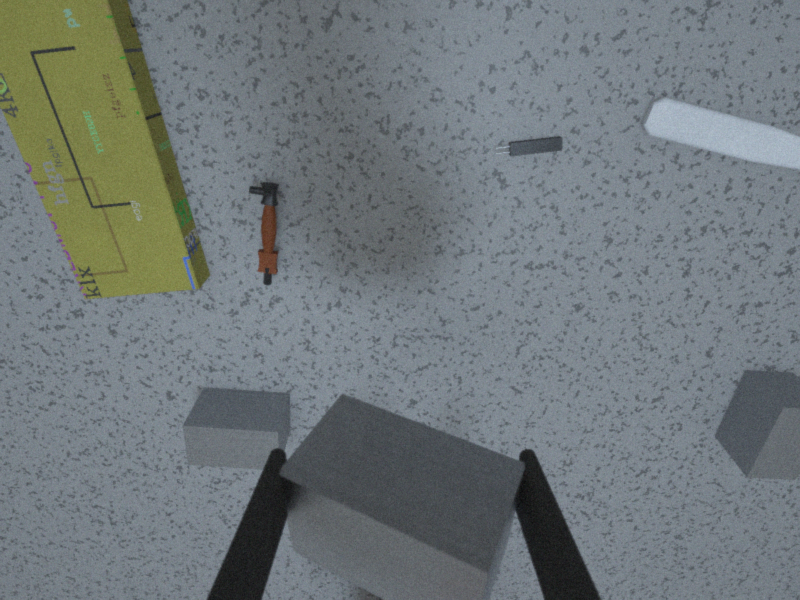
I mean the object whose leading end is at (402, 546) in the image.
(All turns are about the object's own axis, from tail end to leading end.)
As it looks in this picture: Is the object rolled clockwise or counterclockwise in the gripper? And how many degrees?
clockwise, 26 degrees
